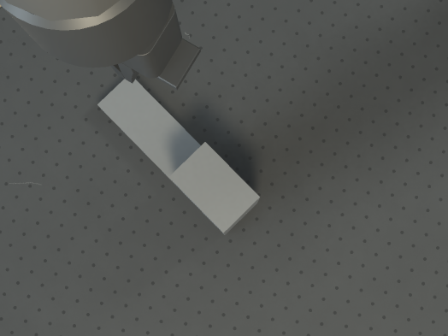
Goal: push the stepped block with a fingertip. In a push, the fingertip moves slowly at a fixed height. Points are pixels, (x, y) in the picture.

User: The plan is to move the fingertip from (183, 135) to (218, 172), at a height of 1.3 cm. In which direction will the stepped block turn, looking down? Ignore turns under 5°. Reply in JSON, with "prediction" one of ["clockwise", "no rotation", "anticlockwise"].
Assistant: {"prediction": "clockwise"}
